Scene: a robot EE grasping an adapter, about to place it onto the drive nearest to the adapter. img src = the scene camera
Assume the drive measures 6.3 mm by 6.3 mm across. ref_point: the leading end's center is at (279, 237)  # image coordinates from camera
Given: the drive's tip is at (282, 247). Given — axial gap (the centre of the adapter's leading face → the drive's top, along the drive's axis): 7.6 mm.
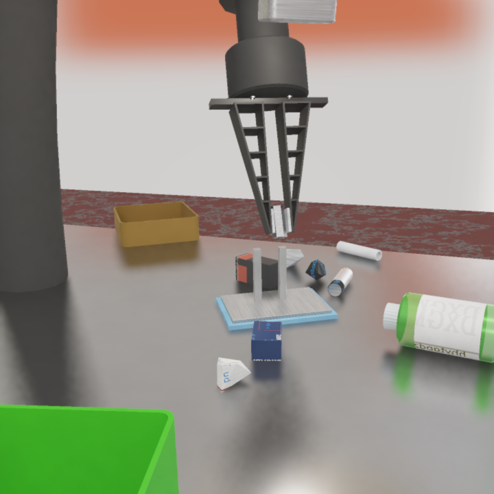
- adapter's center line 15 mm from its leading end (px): (278, 221)
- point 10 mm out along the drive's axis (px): (282, 236)
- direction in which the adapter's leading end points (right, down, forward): [0.11, 0.99, -0.10]
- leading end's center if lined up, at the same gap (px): (282, 238)
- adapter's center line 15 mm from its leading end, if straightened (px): (279, 221)
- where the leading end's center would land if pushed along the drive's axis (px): (280, 245)
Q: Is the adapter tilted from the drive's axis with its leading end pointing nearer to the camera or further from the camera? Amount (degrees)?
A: 21 degrees nearer
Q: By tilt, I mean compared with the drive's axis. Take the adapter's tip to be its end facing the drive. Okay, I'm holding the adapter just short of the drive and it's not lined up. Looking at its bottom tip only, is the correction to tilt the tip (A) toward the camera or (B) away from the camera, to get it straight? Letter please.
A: B
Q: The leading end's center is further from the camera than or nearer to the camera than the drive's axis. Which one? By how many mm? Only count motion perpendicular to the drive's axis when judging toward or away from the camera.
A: Unclear from this view: somewhere between 1 mm nearer and 14 mm further. I'd look again from closer, or from another side.
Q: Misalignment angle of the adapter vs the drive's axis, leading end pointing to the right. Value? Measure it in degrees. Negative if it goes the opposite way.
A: +6
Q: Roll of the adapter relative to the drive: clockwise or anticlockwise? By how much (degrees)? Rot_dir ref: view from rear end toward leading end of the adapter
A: Can't tell exactly from this view: probably between 2 degrees clockwise and 33 degrees anticlockwise. I'd look again from closer, or from another side.
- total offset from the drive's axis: 4 mm
